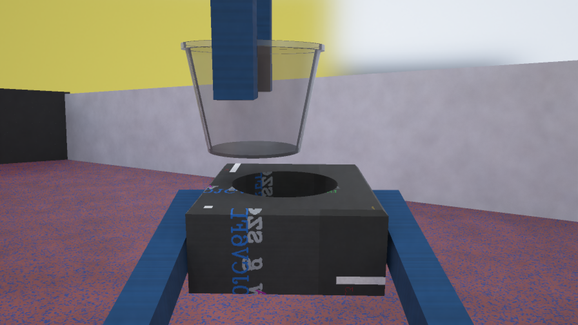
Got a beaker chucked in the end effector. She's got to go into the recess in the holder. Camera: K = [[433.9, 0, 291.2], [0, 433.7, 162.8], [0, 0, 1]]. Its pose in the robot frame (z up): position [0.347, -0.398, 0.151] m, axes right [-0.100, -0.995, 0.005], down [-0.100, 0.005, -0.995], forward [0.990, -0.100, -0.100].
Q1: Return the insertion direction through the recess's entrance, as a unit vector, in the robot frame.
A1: [0.10, -0.01, -0.99]

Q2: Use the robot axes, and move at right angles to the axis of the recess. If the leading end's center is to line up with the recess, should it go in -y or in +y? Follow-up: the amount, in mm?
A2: 12.0 mm -y

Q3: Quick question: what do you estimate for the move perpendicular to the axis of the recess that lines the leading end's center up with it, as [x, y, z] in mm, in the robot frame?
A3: [-1.9, -12.0, -0.1]

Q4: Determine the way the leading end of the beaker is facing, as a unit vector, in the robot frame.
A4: [0.10, -0.01, -0.99]

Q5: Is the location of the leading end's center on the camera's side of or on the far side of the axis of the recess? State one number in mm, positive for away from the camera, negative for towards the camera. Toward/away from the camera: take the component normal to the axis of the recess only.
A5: 1.3

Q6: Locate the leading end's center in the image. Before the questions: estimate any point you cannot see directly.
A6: [254, 149]

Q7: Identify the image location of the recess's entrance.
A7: [284, 182]

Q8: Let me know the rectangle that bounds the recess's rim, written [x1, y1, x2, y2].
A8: [231, 171, 337, 197]

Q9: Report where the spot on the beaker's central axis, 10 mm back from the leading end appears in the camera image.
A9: [254, 124]

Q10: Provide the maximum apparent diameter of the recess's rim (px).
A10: 106

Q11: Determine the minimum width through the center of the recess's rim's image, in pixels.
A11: 26

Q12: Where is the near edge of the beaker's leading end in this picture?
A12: [252, 158]

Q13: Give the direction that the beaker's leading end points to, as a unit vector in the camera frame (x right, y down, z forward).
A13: [-0.01, 0.98, 0.20]

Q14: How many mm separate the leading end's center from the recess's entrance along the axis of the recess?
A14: 13.3 mm

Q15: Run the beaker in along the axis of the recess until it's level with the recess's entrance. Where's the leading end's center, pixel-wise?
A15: [255, 182]

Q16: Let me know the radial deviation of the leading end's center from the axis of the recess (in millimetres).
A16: 12.1
